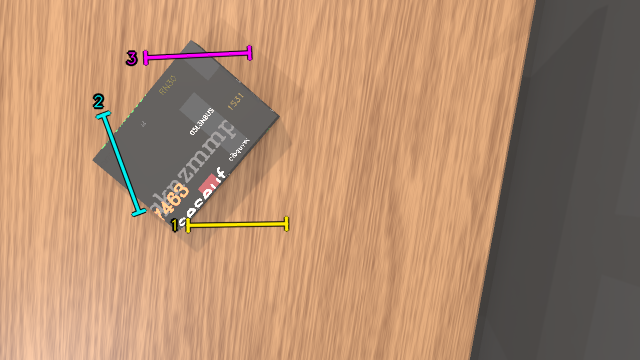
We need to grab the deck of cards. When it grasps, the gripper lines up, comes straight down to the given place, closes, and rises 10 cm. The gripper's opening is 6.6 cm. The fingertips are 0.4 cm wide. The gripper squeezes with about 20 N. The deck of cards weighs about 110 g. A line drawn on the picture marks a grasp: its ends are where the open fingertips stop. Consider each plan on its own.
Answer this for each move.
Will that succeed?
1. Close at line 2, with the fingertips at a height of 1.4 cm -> No
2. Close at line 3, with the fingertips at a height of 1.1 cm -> No
